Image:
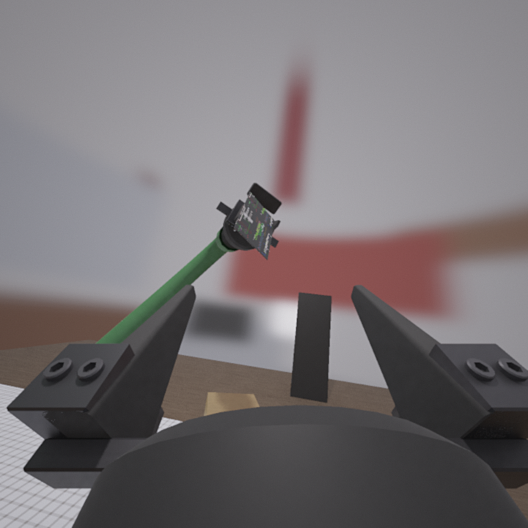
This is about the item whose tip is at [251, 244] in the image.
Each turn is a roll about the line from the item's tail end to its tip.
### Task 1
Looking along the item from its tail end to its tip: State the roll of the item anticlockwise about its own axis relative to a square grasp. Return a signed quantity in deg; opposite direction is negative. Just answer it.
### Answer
14
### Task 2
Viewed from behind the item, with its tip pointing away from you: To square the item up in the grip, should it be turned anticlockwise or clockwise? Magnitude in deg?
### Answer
Clockwise, 14°
